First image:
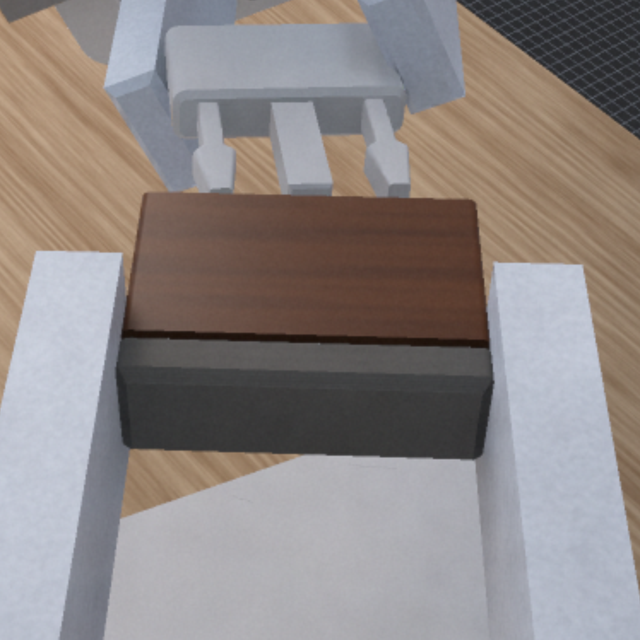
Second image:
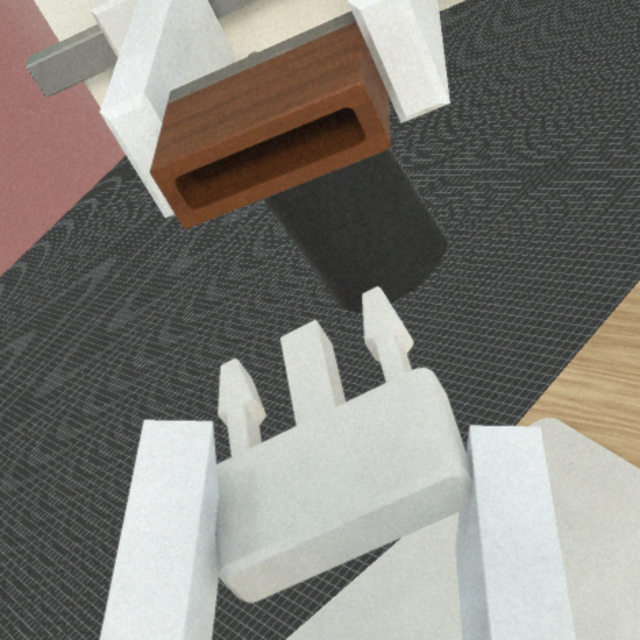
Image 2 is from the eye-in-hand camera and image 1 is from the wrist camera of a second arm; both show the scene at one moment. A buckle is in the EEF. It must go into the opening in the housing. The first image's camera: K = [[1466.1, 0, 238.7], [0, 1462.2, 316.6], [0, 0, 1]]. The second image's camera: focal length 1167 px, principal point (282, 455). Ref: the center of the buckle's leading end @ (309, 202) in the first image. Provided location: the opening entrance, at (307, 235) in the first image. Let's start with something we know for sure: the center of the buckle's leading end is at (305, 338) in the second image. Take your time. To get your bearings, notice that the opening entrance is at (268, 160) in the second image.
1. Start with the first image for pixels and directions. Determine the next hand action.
Tilt the buckle's rear end 8.5° to the right and 3.6° nearer to the camera, pivoting on its leading end. Roll it 2.9° clockwise, as seen from its rear end. Shift the buckle 16.6 mm nearer to the camera. Then push it straight in.
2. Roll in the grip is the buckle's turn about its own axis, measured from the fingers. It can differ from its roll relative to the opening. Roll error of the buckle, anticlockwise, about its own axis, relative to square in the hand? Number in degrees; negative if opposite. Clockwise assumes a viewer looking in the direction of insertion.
27.2
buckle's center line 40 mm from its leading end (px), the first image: (275, 50)
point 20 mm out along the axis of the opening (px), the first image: (310, 128)
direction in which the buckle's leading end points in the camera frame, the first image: [0.10, 0.65, -0.76]
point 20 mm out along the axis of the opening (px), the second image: (260, 229)
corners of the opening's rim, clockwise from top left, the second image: (171, 179), (351, 104), (368, 140), (191, 211)
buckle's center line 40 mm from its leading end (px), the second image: (346, 532)
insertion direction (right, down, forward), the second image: [0.05, -0.69, 0.72]
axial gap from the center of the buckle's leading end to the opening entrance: 25.9 mm
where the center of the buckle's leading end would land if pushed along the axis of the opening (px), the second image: (311, 243)
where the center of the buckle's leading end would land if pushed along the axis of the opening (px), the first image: (306, 338)
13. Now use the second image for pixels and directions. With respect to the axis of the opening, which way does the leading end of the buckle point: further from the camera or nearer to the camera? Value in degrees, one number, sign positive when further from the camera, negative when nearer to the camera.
1.1
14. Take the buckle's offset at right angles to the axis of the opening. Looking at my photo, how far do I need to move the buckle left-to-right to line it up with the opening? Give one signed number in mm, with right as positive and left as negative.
-8.0 mm
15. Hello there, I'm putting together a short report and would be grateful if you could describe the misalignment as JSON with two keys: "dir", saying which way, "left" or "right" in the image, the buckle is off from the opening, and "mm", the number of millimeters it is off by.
{"dir": "right", "mm": 8.0}
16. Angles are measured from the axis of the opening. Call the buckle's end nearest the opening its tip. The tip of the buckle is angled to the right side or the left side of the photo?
It is angled to the left side.
